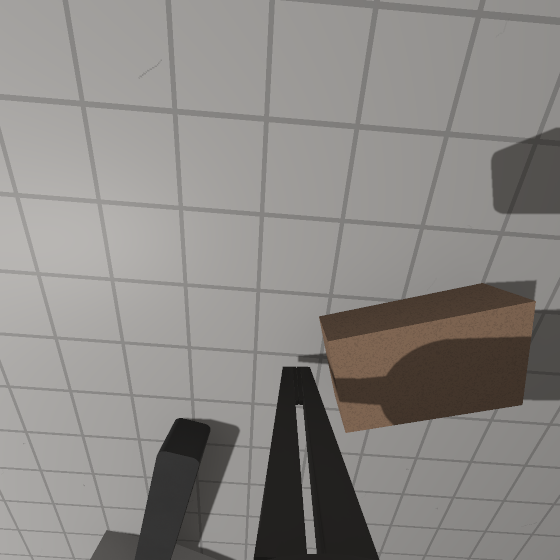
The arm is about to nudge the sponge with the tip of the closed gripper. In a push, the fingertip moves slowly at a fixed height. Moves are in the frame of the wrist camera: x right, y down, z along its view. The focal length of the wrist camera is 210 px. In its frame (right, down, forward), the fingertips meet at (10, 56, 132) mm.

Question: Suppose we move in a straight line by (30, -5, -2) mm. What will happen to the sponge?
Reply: It slides along with almost no turn.

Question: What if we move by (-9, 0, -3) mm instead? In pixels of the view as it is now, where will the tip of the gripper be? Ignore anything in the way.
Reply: (281, 370)

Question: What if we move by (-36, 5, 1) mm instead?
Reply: (238, 376)
